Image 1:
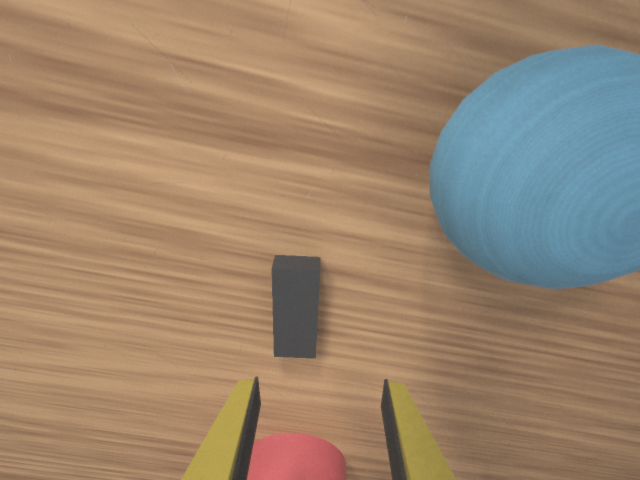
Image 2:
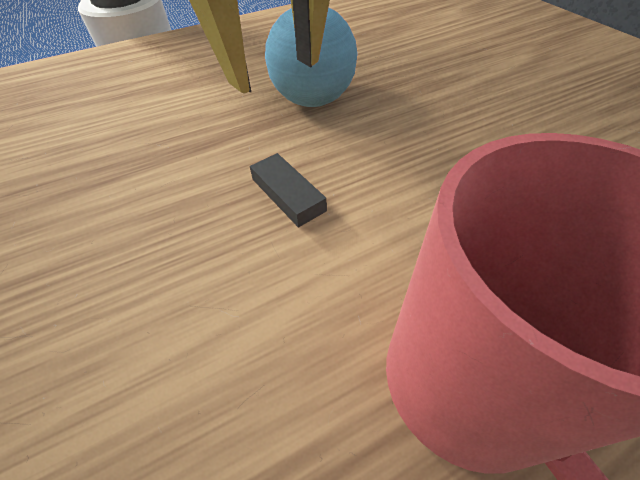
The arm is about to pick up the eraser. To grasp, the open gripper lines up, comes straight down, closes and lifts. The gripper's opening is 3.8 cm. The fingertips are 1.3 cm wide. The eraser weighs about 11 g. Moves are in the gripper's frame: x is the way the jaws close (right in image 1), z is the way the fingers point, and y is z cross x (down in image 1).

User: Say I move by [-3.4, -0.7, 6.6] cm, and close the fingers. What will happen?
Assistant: A finger hits the eraser on the way in.
